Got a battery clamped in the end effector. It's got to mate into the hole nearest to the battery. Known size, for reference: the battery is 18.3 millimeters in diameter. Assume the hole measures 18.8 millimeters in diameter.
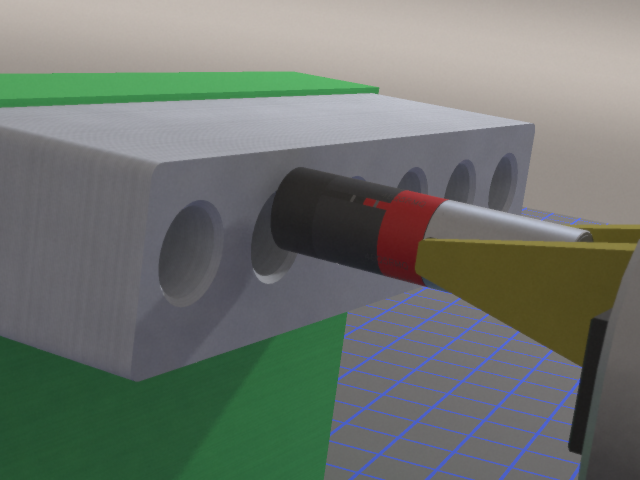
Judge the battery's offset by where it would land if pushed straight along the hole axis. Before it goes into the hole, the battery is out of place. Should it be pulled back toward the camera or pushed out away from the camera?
Pushed out
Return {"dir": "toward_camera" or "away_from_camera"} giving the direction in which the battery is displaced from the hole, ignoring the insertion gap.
{"dir": "toward_camera"}
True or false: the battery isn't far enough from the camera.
True
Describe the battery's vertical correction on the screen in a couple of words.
Move it down
